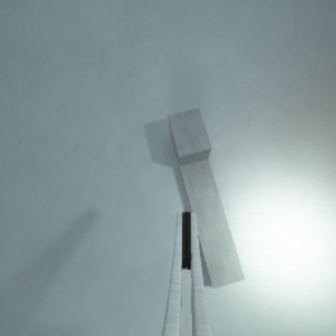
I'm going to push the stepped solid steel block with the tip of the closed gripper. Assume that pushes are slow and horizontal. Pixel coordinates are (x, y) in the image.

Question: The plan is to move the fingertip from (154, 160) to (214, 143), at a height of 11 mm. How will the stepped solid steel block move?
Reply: It slides, and turns clockwise by about 30° (seen from above).
